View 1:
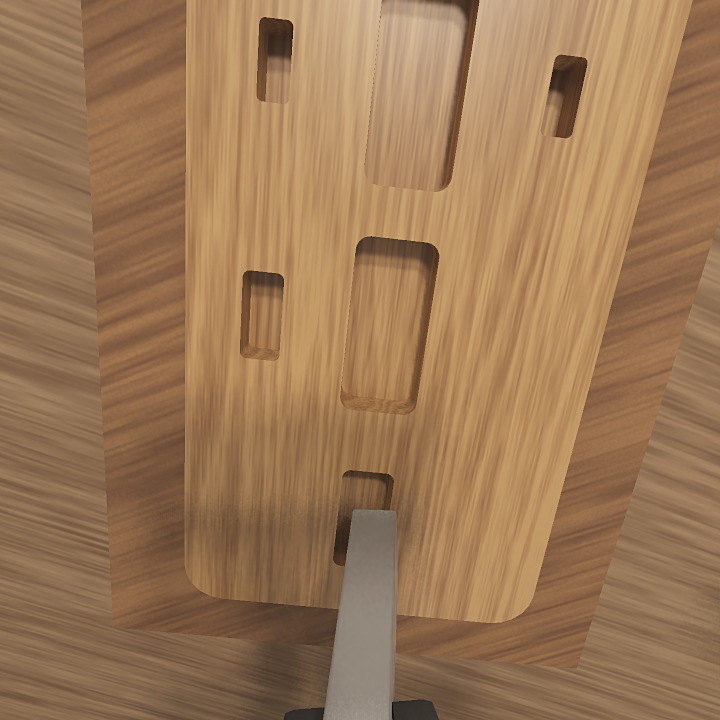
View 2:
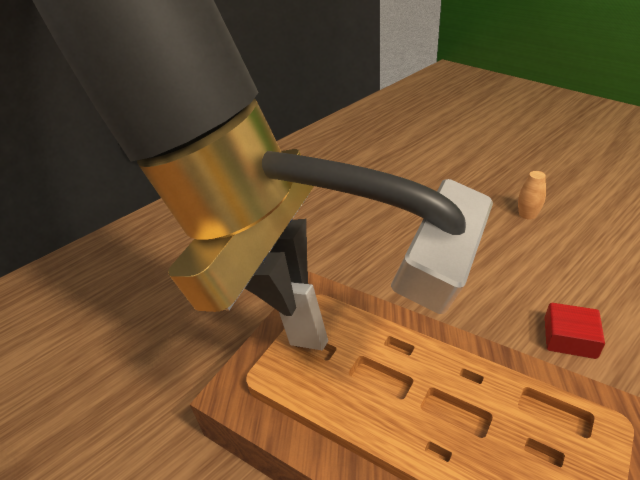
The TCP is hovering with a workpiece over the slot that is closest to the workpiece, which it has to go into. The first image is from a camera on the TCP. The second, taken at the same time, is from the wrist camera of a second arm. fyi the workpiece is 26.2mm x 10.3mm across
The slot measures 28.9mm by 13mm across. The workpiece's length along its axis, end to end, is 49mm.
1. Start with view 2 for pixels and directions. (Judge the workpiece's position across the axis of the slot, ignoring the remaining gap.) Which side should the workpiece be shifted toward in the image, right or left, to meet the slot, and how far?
Right, 4.0 mm
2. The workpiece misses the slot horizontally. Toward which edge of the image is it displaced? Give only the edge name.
left
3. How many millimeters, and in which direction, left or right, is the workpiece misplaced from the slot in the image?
4.0 mm, left
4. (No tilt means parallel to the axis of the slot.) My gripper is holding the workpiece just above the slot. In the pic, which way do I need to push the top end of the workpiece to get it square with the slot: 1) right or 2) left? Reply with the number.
1
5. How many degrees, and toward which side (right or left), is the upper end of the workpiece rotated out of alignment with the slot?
7° to the left
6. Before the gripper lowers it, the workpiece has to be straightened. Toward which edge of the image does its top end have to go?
Right
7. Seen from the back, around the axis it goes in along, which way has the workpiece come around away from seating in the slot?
Counterclockwise
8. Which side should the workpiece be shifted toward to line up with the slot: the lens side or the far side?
the far side
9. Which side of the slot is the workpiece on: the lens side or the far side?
the lens side
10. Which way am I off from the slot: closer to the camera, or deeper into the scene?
Closer to the camera.
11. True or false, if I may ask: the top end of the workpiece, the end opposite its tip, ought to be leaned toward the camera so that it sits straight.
True
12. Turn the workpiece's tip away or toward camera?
away
